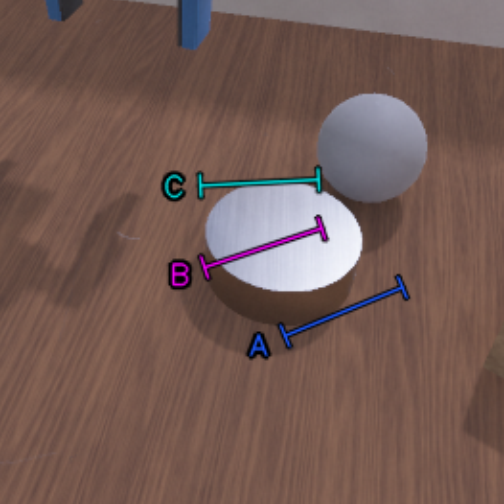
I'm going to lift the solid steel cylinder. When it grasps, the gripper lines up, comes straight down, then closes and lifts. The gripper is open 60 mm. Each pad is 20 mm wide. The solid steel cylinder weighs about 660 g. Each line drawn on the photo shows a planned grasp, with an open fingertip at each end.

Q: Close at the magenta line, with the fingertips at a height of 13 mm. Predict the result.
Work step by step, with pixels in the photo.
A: Open fingertips: [204, 267] and [321, 228]
Way in: a finger hits the solid steel cylinder at [314, 200].
Answer: A finger hits the solid steel cylinder on the way in.
